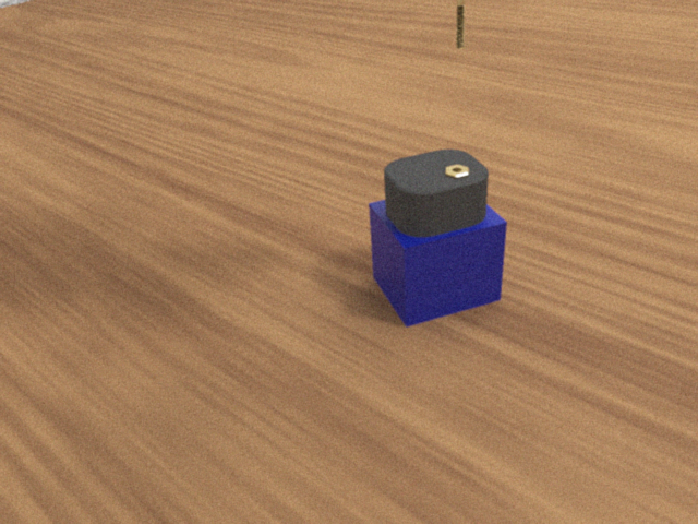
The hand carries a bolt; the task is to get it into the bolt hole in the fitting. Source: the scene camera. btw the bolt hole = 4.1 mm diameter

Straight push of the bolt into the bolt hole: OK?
Yes. It's lined up and straight, so slide it straight in.

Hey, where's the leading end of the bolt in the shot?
(459, 47)

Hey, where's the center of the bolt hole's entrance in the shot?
(456, 169)

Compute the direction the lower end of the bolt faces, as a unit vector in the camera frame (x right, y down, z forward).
[0.08, 0.82, 0.57]

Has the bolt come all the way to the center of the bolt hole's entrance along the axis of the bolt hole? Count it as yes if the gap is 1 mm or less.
No

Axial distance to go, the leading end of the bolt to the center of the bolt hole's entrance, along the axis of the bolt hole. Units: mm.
48.0 mm

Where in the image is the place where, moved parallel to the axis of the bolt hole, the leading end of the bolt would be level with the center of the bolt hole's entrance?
(456, 170)
